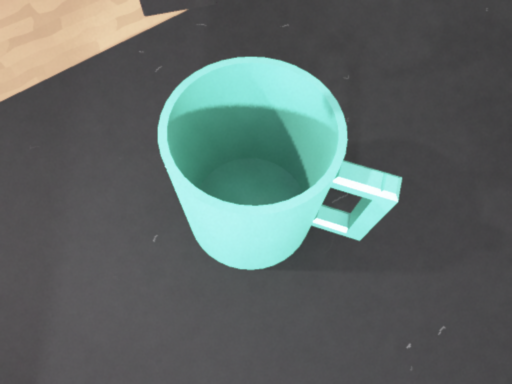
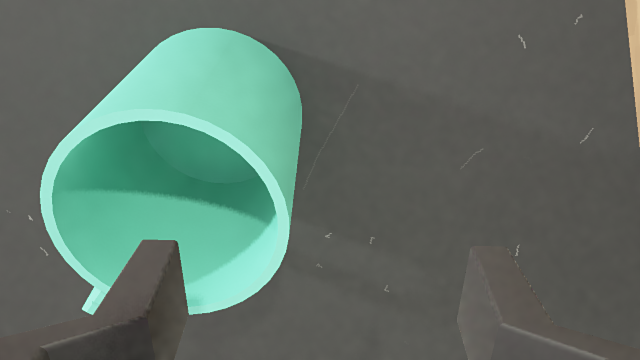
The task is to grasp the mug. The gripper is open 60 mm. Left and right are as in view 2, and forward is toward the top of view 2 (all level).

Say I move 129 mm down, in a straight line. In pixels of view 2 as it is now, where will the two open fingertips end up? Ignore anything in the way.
(256, 78) and (397, 81)

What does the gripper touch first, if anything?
The mug

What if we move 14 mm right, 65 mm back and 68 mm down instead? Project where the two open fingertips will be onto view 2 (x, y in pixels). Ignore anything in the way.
(284, 292) and (440, 296)

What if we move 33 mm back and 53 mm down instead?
(234, 252) and (415, 255)
